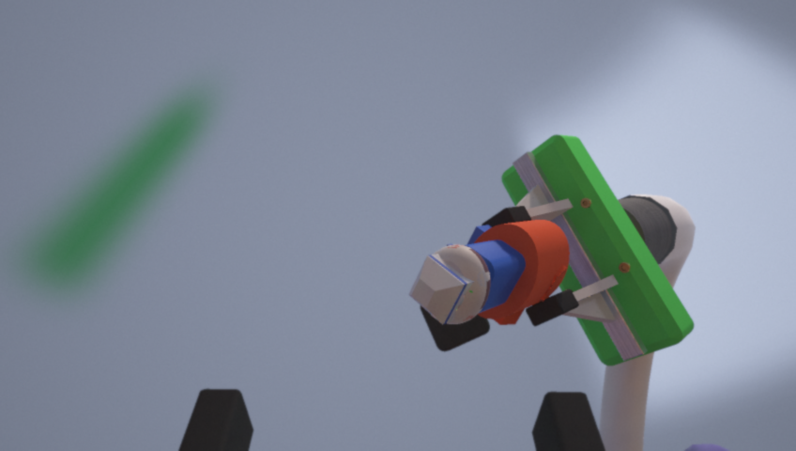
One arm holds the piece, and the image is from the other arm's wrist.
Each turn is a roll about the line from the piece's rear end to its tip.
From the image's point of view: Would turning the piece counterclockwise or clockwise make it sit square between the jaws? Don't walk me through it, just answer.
clockwise
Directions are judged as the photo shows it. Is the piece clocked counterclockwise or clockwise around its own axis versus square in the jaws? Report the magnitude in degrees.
counterclockwise, 29°
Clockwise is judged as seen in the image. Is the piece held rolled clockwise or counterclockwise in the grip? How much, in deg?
counterclockwise, 29°
